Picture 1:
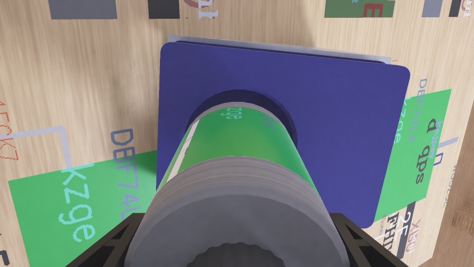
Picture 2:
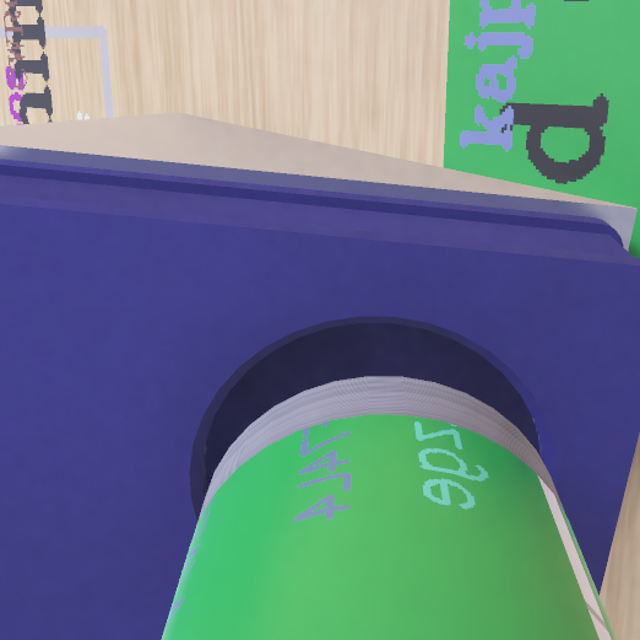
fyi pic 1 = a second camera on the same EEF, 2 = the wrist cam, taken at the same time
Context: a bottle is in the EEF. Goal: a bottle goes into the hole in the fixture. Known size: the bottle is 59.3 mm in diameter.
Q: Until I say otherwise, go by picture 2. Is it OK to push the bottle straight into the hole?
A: Yes. It's lined up and straight, so guide it straight in.
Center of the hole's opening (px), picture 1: (238,145)
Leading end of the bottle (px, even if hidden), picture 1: (236,155)
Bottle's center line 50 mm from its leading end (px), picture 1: (237,201)
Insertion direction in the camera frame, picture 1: [0.00, -0.30, 0.96]
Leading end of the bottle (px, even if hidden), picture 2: (380,531)
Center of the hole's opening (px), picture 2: (373,487)
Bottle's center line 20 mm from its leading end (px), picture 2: (383,614)
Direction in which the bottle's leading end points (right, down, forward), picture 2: [0.00, -0.35, 0.94]
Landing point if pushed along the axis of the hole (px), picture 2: (378,483)
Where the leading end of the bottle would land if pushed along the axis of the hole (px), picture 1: (236,146)

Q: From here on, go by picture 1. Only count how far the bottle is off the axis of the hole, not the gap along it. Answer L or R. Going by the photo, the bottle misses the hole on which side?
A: L
